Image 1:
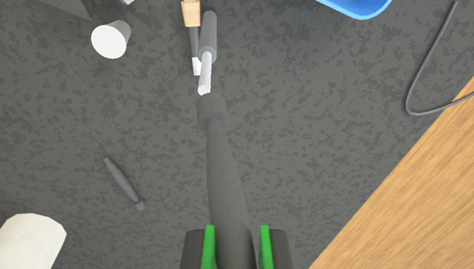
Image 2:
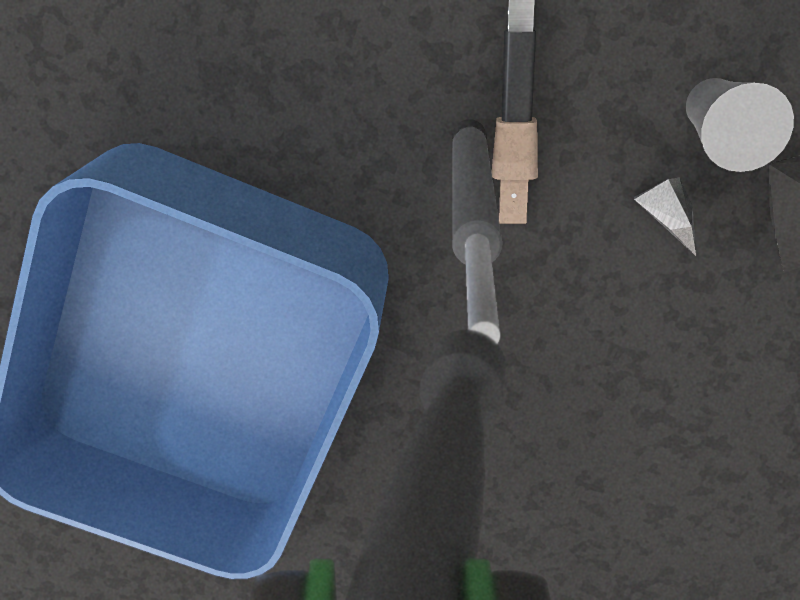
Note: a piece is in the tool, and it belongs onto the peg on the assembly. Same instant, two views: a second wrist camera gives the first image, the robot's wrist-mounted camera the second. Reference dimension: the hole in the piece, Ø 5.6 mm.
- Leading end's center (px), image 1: (210, 104)
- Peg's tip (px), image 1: (204, 90)
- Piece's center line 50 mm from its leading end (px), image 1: (229, 219)
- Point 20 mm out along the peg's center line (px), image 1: (202, 115)
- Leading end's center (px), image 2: (467, 365)
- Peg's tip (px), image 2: (484, 335)
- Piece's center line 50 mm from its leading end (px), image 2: (422, 544)
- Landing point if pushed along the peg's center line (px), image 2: (466, 332)
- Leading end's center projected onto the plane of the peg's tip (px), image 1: (211, 91)

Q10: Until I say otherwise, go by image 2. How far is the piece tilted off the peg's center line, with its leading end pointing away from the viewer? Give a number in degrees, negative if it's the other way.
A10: 10

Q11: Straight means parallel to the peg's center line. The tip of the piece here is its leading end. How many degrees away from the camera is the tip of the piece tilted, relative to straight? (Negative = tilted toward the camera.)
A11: 10°

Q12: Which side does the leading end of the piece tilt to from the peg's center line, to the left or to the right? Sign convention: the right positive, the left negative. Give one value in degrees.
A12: 5

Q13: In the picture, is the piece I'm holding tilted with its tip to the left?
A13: No

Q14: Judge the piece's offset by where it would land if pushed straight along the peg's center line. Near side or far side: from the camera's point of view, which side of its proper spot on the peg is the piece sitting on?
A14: Near side

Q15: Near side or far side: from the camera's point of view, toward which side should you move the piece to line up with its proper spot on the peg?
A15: Far side

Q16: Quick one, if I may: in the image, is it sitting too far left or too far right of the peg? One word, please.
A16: left

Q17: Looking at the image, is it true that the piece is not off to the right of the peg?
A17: Yes

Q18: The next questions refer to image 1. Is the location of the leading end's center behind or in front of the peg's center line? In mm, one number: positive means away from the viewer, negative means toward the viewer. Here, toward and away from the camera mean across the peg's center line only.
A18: 0.1
